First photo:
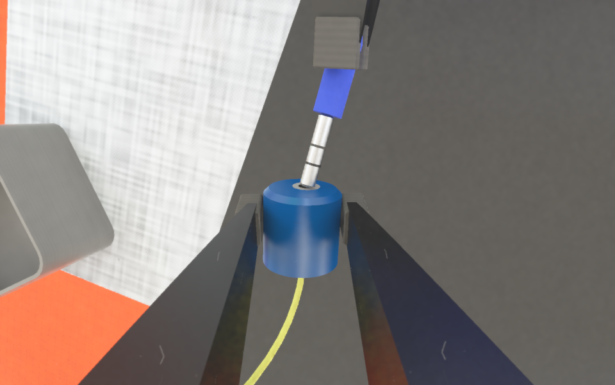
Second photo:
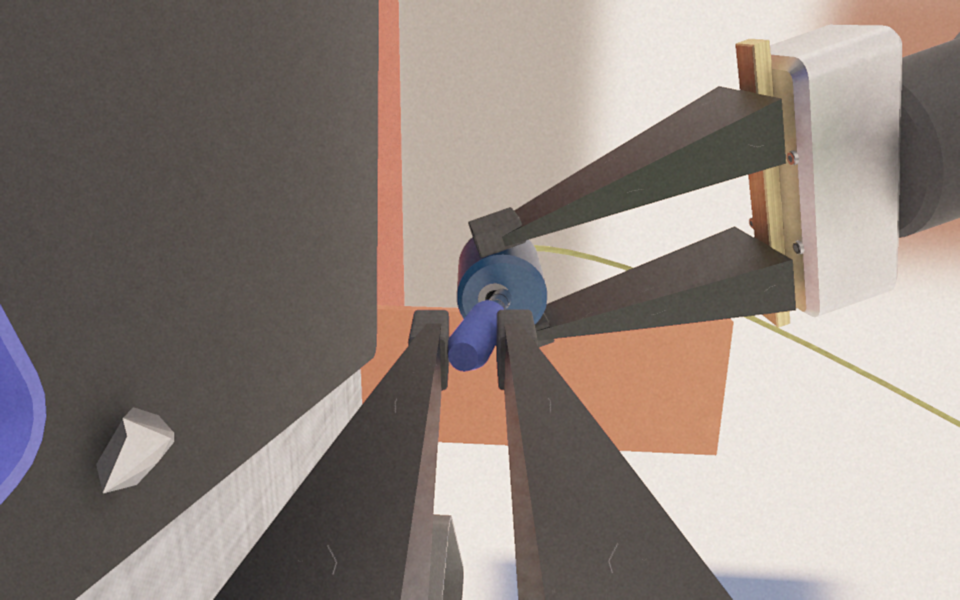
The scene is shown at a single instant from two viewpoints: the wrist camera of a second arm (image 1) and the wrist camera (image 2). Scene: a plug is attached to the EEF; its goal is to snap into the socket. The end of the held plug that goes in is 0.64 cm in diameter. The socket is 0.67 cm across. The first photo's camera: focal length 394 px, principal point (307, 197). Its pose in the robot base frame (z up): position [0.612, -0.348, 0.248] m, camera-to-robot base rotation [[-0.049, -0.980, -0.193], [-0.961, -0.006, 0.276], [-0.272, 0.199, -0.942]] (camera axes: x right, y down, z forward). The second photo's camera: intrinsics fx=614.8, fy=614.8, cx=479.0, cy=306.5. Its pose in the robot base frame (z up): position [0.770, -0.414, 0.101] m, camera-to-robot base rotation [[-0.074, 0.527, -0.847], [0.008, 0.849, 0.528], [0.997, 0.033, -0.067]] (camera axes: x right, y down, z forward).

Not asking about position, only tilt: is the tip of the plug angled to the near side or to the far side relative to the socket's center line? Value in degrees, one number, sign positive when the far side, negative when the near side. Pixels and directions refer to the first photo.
-8.2

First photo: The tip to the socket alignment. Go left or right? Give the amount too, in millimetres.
left, 0.3 mm

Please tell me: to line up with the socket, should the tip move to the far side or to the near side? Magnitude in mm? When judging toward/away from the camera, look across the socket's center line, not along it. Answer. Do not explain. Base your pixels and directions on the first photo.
far side, 3.1 mm

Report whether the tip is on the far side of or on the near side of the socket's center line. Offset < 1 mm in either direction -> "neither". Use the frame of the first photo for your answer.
near side

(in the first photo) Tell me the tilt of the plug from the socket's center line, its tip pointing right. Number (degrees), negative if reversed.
-13.4

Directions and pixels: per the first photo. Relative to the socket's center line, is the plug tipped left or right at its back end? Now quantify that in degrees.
right, 13.4 degrees
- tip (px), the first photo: (306, 186)
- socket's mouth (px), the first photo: (306, 186)
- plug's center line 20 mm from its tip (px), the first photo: (320, 139)
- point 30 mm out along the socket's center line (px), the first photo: (309, 113)
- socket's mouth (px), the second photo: (494, 298)
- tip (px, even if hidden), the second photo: (503, 296)
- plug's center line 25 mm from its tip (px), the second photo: (491, 314)
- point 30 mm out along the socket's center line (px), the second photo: (497, 339)
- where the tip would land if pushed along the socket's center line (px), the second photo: (502, 295)
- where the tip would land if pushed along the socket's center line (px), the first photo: (306, 188)

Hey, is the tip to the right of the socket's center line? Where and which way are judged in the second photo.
yes

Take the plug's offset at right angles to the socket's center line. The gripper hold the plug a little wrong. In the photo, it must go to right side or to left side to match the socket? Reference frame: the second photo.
Left side
